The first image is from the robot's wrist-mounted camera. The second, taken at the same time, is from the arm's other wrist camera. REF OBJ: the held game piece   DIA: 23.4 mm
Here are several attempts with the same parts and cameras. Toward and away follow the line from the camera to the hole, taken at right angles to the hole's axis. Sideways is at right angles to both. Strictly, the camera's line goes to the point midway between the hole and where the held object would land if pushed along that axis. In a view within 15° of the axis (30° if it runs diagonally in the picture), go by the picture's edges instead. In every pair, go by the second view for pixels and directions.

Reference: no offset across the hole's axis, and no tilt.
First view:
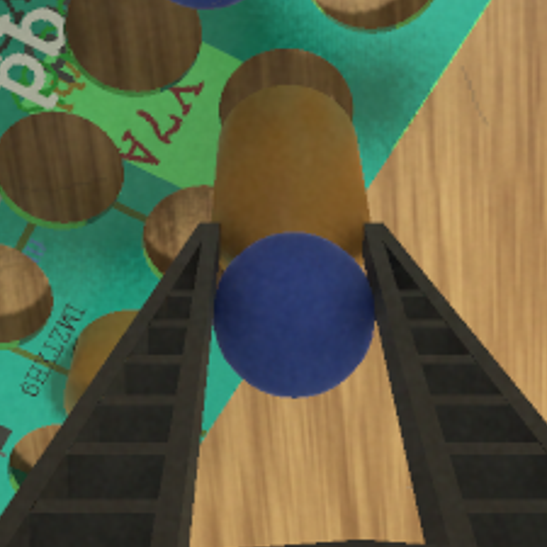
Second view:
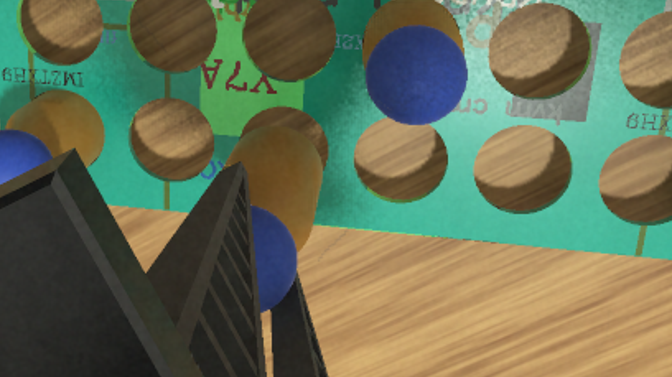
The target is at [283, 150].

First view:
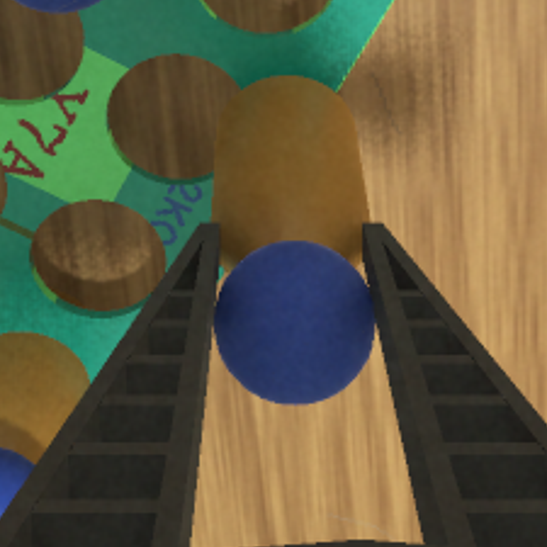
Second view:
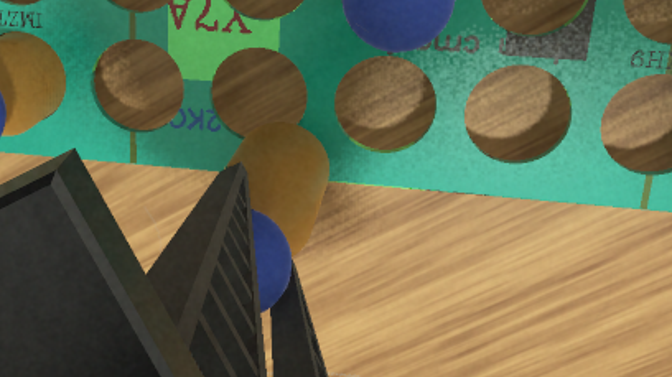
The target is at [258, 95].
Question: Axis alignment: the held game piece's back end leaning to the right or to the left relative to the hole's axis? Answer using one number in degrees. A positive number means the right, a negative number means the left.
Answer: -2
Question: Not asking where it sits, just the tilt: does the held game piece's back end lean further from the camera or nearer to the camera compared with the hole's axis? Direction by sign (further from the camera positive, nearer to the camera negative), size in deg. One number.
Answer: 3
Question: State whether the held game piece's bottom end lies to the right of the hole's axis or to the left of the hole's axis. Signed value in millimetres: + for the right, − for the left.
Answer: 13
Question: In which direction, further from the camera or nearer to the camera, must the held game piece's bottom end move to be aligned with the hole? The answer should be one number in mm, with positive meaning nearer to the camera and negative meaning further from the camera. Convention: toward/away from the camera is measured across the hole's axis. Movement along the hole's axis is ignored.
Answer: 13
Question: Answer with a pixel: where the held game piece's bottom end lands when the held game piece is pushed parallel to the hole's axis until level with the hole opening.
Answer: [283, 163]

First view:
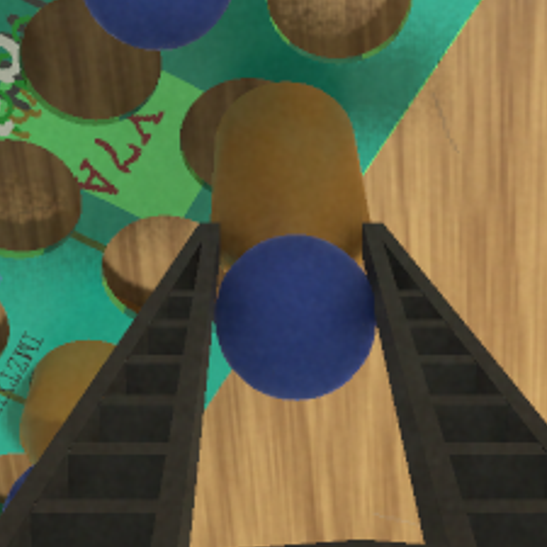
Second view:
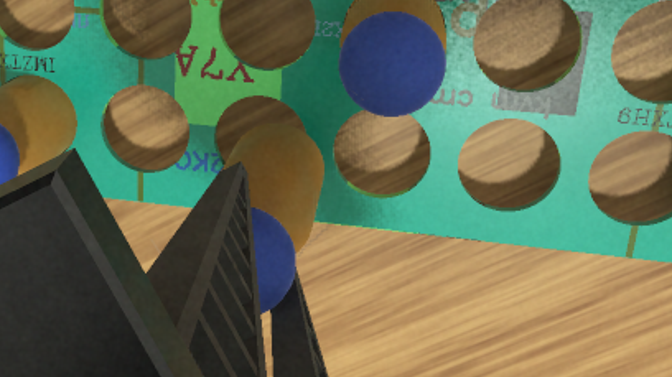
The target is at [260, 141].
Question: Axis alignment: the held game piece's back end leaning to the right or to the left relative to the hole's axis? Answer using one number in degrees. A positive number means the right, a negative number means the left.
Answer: 1
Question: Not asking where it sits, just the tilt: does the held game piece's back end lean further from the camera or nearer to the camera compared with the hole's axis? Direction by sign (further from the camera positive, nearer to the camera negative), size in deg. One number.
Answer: 0
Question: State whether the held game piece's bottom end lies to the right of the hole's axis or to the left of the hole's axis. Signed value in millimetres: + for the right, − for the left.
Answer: 7
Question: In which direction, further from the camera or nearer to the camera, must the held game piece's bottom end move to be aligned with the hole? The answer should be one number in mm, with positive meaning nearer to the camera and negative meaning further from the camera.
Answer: 2
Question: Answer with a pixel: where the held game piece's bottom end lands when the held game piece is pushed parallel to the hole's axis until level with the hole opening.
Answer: [281, 157]
